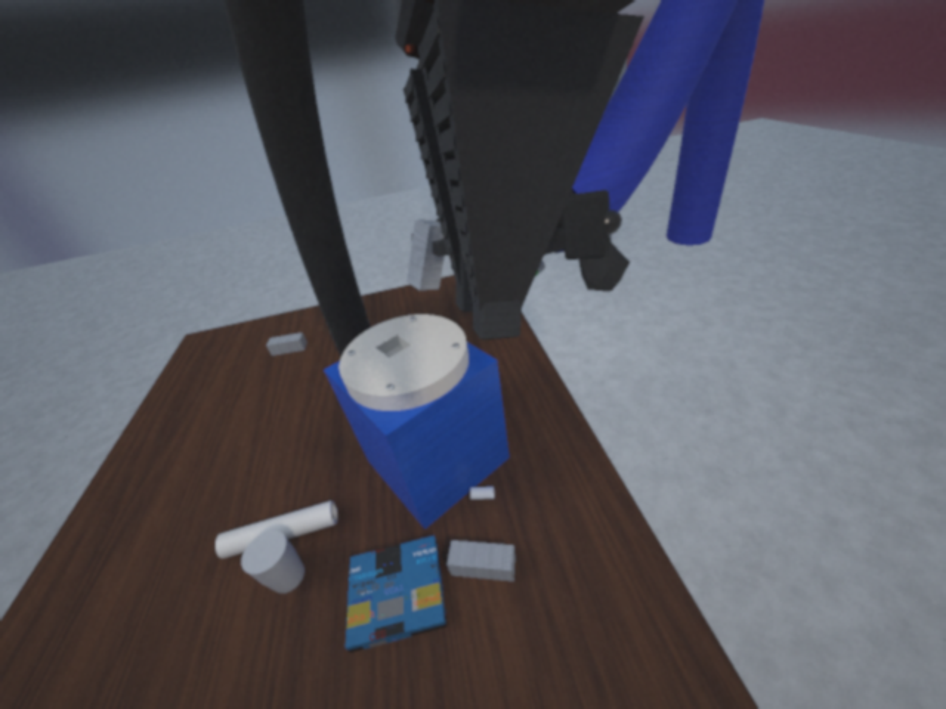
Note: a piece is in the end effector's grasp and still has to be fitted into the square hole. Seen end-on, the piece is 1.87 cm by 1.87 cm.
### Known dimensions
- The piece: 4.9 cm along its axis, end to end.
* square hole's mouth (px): (393, 345)
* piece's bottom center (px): (422, 285)
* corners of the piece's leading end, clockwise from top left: (407, 282), (425, 281), (438, 289), (419, 290)
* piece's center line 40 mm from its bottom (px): (430, 235)
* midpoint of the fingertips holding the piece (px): (424, 245)
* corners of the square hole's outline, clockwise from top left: (375, 346), (397, 334), (411, 344), (388, 357)
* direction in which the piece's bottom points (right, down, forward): [-0.20, 0.88, 0.44]
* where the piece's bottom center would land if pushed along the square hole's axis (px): (431, 323)
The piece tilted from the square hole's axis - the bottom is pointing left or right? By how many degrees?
left, 22°
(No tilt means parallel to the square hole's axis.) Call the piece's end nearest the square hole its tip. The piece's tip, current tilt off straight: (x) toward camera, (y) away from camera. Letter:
x
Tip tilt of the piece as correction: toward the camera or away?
As correction, the tip should be tilted 7° away from the camera.
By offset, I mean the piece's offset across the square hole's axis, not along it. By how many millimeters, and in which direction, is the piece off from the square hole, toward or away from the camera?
17.8 mm away from the camera
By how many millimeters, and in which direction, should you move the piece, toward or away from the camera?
17.8 mm toward the camera
